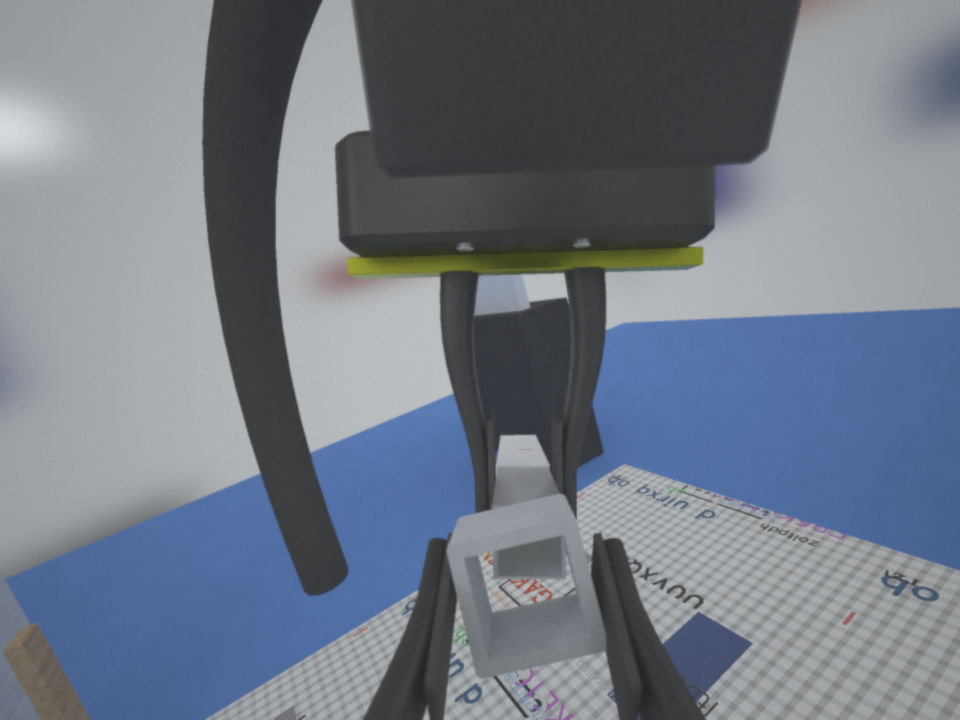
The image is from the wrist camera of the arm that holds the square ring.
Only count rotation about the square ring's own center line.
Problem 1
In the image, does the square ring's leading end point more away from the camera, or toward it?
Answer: Away
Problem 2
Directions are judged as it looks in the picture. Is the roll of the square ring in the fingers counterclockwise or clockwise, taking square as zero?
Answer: Counterclockwise
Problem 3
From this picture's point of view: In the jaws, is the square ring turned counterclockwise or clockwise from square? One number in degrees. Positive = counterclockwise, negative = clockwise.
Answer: 13
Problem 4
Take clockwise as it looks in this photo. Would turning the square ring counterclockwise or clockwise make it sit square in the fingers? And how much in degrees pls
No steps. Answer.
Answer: 13° clockwise
